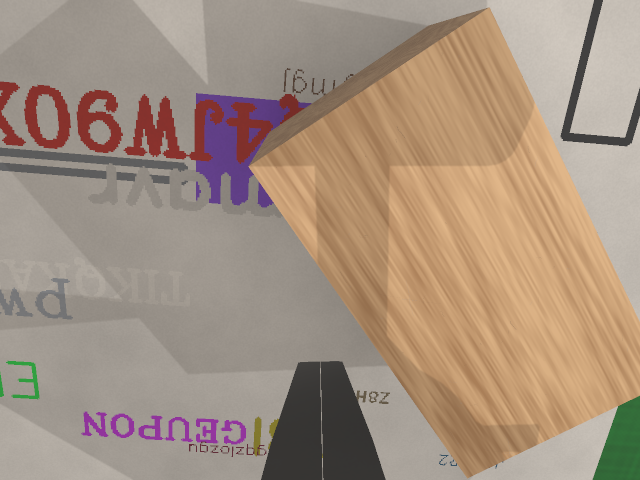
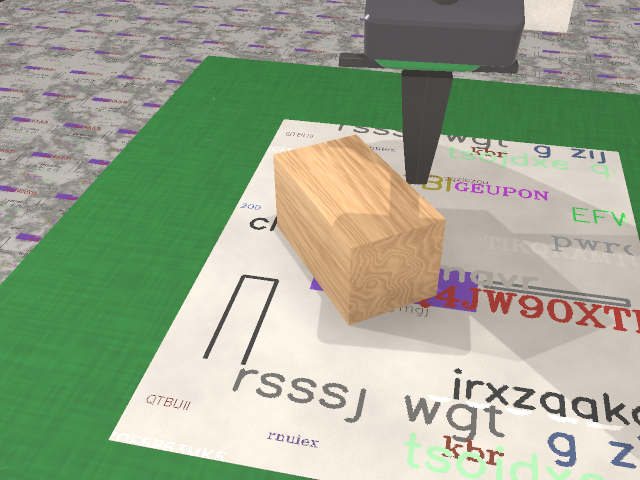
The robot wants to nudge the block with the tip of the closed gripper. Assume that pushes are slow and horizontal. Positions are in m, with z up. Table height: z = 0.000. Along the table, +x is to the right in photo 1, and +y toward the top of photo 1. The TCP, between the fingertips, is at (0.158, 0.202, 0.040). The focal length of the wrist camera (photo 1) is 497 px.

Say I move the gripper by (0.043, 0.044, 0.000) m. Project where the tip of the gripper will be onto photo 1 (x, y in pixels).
(466, 238)

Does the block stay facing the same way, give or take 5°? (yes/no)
yes

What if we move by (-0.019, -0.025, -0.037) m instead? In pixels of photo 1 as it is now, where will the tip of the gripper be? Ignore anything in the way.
(271, 367)

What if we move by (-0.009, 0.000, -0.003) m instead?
(293, 361)

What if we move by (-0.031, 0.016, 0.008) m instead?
(215, 338)

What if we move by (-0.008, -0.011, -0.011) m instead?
(297, 375)

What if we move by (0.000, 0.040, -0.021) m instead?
(319, 228)

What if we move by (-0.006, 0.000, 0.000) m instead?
(301, 366)

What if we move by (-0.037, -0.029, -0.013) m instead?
(219, 412)
